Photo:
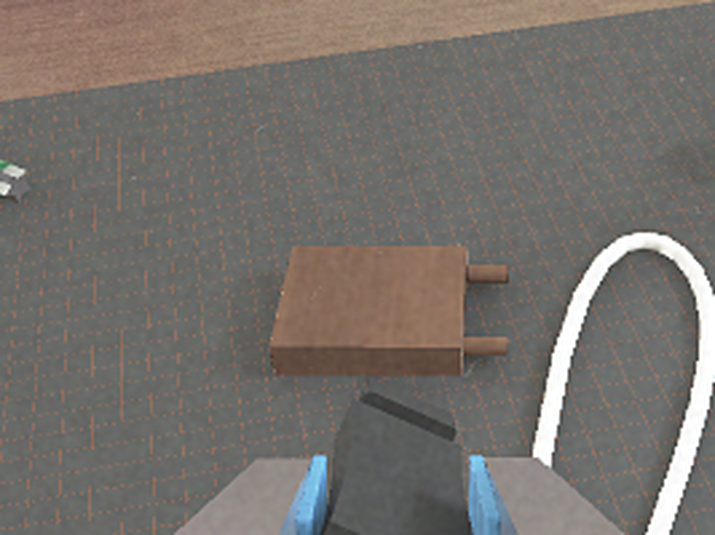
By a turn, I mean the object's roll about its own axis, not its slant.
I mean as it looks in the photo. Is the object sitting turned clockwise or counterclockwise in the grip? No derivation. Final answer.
Clockwise
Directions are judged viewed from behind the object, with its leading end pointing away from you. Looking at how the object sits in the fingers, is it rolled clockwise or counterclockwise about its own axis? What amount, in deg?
Clockwise, 25°
